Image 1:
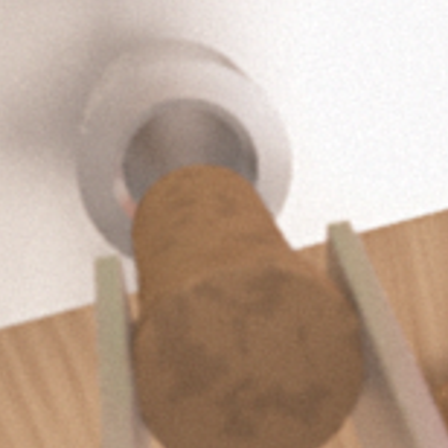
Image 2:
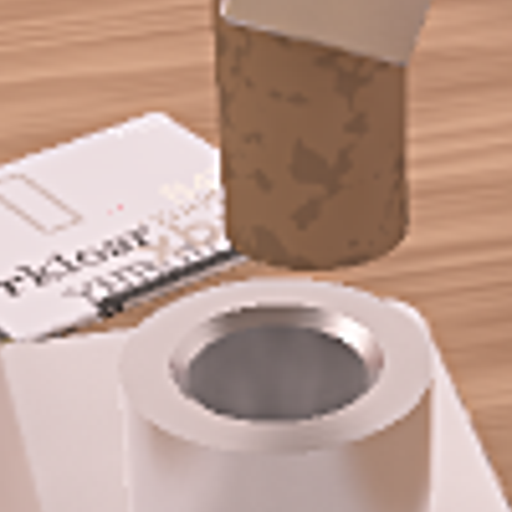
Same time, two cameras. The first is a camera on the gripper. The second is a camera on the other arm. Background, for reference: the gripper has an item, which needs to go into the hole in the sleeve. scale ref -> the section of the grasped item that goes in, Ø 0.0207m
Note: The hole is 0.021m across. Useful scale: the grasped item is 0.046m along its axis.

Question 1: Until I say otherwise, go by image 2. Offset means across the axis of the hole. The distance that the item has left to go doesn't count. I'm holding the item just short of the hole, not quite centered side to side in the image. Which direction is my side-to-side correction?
Leftward.

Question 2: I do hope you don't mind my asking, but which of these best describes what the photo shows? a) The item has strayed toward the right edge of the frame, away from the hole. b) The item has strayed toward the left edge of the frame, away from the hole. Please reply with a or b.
a
